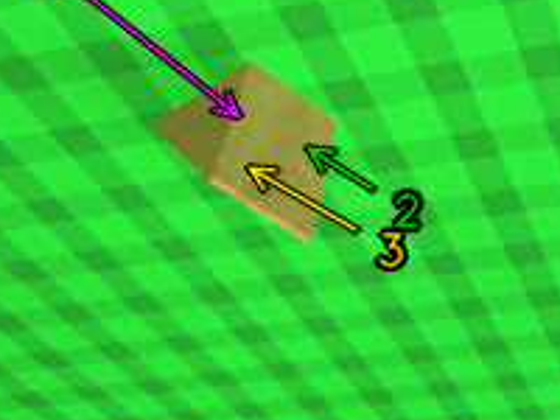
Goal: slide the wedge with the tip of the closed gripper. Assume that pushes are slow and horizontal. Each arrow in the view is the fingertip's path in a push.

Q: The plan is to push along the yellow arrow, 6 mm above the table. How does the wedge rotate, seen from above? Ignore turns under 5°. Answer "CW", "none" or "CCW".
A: CW
